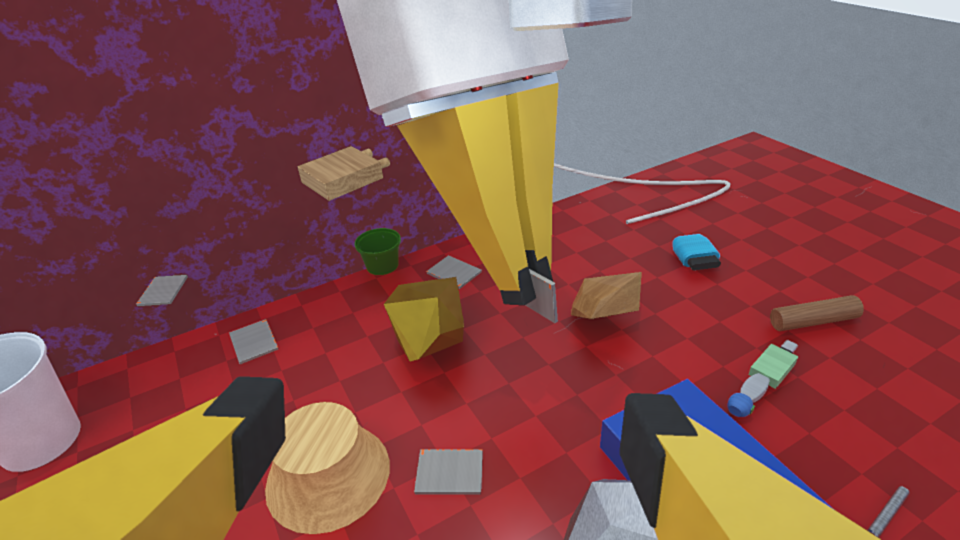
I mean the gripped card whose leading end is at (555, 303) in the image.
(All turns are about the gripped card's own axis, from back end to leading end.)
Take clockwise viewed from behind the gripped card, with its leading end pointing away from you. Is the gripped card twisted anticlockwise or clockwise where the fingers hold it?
Clockwise
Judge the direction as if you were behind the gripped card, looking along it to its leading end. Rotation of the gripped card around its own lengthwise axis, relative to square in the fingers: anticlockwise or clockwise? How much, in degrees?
Clockwise, 11°
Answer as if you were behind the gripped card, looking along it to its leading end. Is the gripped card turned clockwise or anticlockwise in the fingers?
Clockwise
